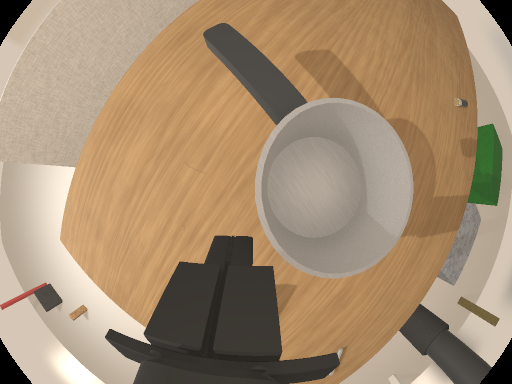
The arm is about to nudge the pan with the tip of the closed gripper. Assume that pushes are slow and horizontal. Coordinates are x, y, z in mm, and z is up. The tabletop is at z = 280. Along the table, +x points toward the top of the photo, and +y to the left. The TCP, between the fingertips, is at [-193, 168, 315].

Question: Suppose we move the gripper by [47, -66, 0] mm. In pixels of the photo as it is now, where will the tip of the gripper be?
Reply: [324, 184]

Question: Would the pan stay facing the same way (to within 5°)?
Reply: Yes

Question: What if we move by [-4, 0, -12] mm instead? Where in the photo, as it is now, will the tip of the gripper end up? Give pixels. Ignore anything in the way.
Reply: [235, 248]

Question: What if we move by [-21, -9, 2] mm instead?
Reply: [247, 274]

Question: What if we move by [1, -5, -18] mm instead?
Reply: [242, 240]
